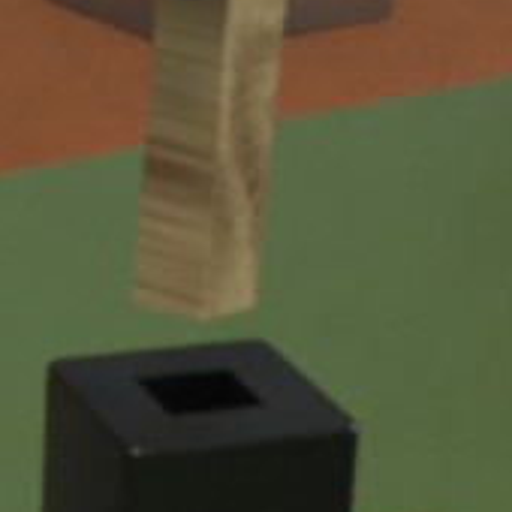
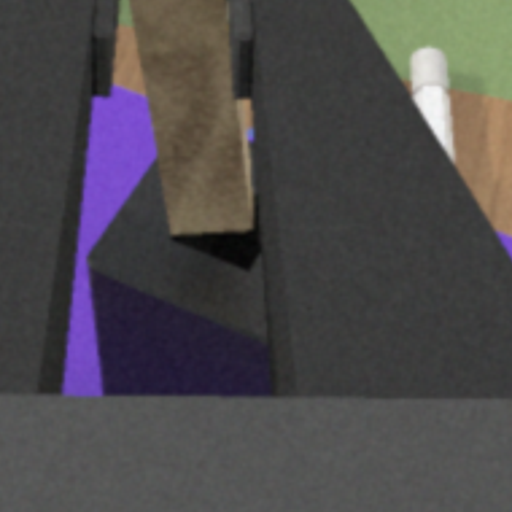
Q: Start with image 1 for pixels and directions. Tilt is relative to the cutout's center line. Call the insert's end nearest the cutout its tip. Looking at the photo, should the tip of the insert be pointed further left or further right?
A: It should be pointed further right.
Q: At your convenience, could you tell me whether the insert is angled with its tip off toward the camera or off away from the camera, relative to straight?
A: Toward
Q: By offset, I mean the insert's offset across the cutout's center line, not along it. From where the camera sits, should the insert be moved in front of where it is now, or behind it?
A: in front
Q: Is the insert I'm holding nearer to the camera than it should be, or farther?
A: It's farther than it should be.
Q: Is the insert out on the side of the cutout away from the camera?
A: Yes
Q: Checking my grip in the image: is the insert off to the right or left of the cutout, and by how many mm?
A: Left, 1.0 mm
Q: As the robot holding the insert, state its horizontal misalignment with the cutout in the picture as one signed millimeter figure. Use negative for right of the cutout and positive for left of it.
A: +1.0 mm
